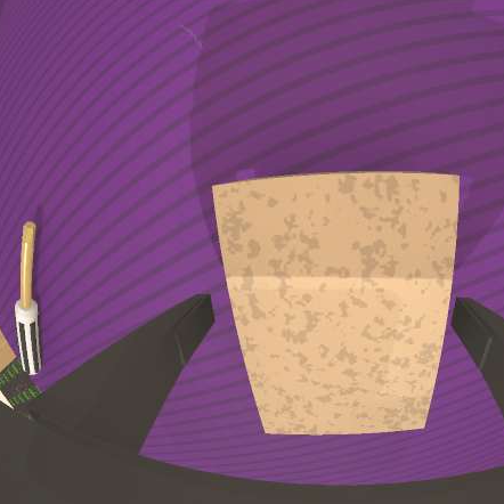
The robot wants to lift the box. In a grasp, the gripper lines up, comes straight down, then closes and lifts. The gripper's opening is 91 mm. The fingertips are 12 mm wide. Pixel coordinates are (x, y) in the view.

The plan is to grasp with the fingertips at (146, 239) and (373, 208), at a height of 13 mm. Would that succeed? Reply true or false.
false
